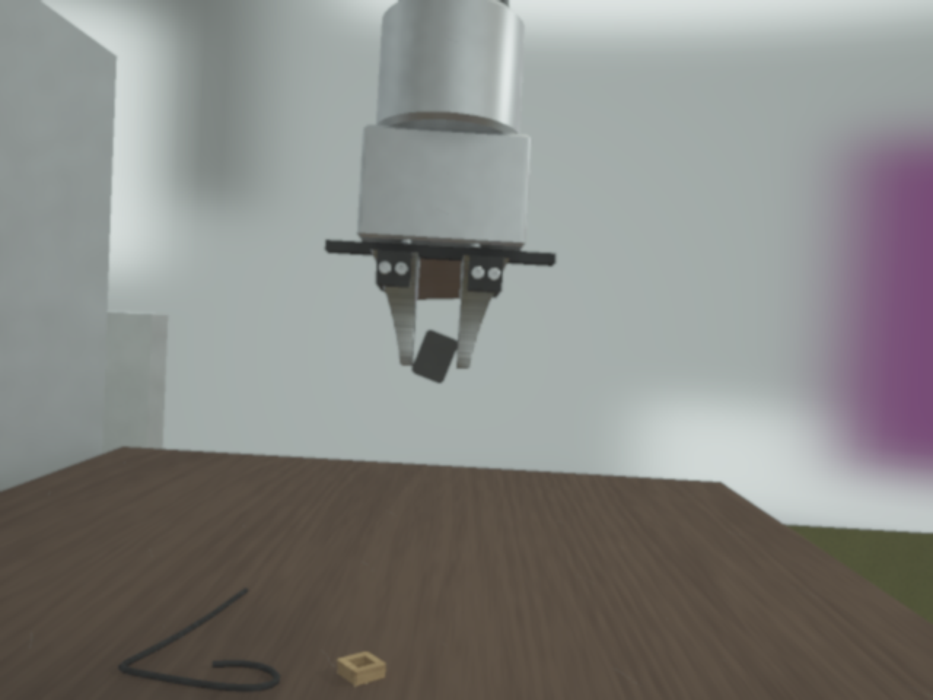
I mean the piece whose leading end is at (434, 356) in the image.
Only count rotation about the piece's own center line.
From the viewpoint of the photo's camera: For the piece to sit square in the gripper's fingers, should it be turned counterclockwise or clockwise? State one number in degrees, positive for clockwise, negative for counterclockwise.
-19
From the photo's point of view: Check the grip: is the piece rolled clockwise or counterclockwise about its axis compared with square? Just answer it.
Clockwise
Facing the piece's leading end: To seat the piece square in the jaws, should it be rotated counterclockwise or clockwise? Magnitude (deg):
Counterclockwise, 19°
